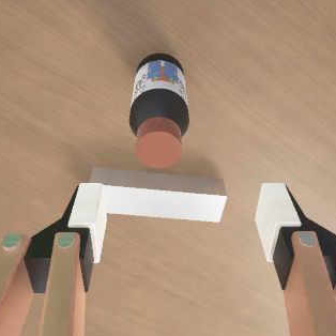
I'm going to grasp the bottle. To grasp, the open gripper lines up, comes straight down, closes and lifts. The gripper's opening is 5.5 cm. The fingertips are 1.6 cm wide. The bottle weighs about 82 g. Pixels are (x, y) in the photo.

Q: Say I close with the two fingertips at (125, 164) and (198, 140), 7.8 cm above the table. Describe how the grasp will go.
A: It slips out as the fingers close.
